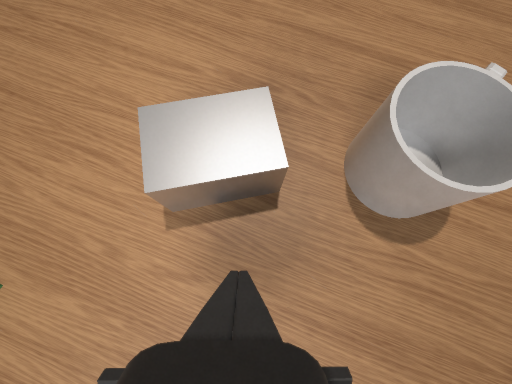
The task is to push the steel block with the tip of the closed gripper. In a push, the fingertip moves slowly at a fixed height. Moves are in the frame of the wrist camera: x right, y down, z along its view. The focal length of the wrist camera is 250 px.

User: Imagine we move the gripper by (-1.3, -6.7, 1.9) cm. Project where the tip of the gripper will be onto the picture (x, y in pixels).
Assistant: (224, 183)

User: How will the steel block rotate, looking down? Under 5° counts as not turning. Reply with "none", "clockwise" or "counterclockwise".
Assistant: none

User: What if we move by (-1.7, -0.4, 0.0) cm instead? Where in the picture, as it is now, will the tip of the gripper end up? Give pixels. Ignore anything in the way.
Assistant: (215, 269)
